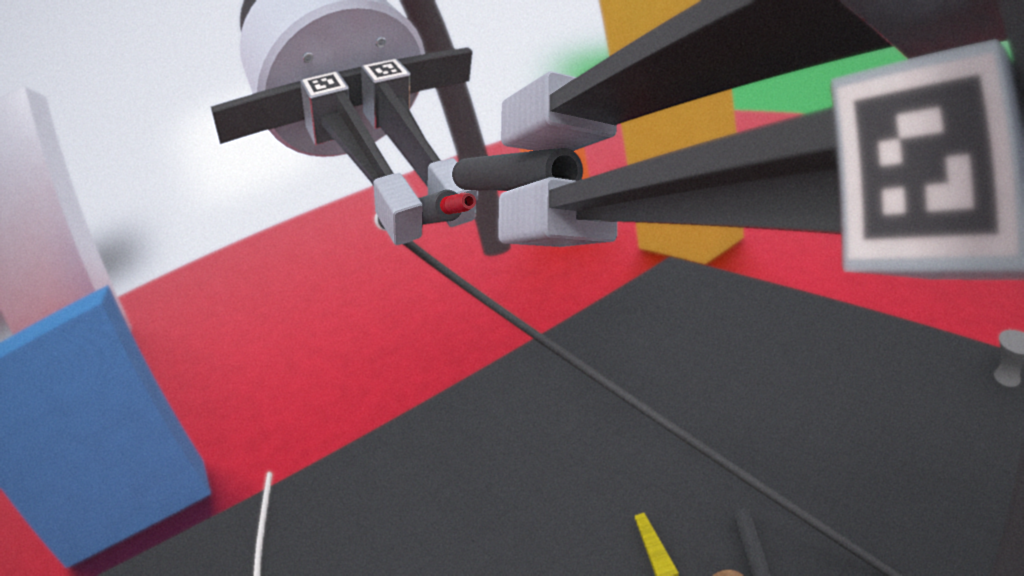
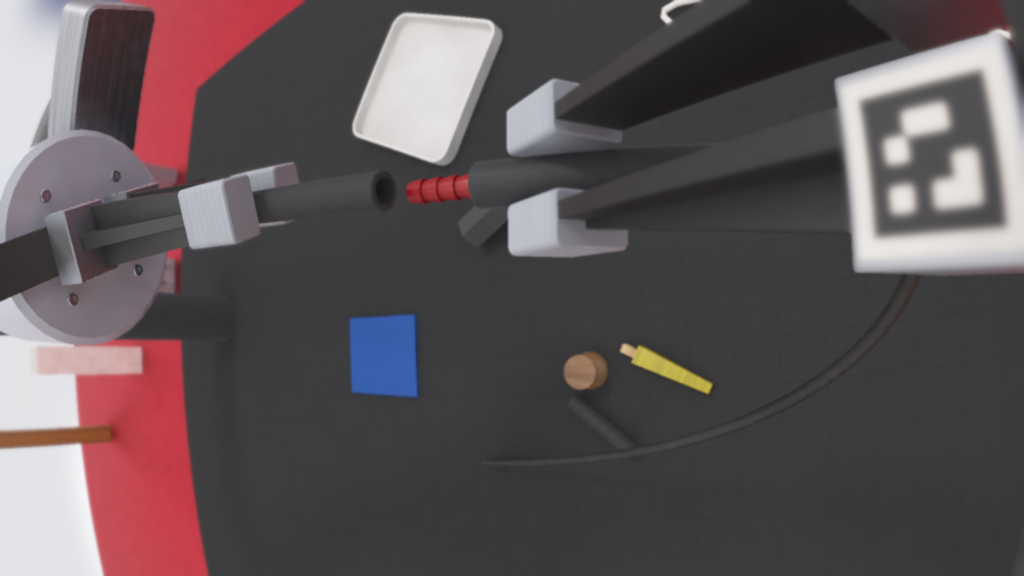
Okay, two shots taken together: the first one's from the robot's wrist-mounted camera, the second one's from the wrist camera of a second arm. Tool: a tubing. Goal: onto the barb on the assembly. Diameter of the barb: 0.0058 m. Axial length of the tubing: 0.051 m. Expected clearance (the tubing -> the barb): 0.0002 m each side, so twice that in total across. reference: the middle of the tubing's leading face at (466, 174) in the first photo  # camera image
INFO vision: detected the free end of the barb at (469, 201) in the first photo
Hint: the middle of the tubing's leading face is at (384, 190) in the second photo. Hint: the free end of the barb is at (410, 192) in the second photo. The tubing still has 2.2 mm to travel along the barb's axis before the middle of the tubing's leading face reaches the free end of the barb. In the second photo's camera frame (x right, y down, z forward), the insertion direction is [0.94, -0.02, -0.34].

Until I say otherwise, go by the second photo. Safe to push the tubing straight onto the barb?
Not yet. Swing the tubing's rear end 6 degrees toward the camera, pivoting on its leading end. Move the tubing 1.2 mm down in the image and 7.5 mm away from the camera. Then push it straight on.
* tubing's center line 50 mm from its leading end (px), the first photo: (561, 170)
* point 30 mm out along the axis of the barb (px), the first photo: (518, 191)
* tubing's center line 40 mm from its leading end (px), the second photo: (270, 205)
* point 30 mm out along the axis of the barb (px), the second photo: (311, 205)
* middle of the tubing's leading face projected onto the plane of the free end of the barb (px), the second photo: (393, 189)
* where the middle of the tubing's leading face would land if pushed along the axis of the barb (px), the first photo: (463, 175)
